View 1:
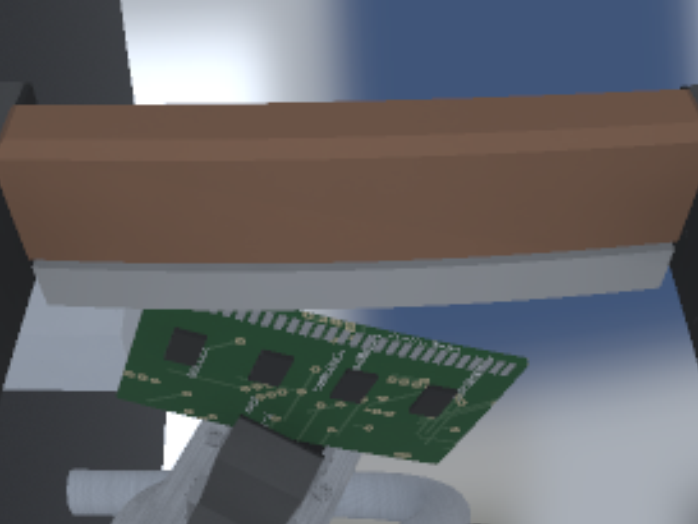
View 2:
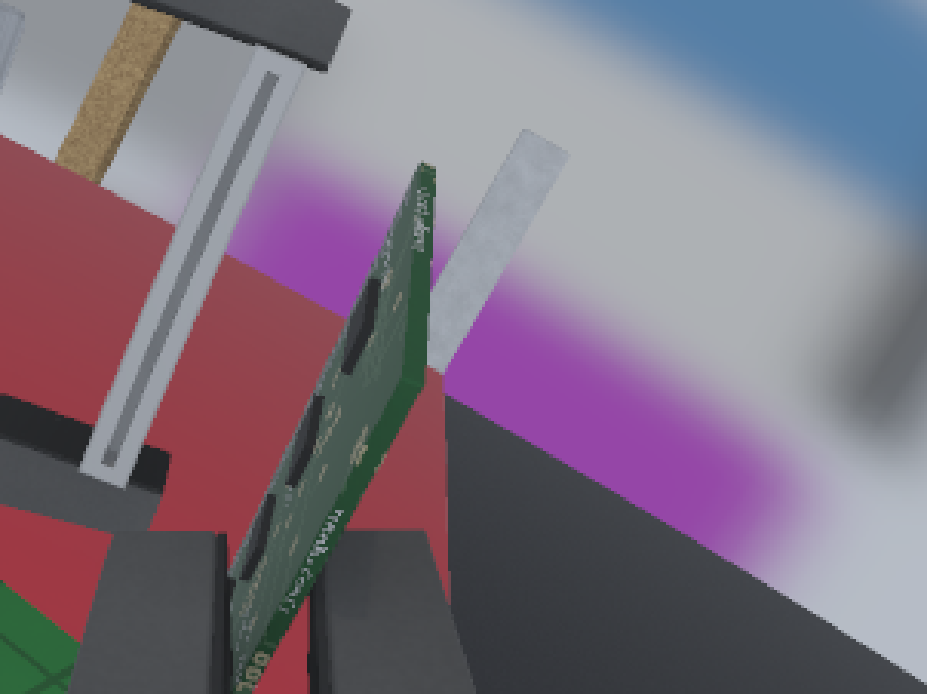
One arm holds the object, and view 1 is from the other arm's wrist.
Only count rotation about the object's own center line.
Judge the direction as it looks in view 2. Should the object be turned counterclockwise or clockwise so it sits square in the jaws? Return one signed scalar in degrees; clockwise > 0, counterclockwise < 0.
-19.4
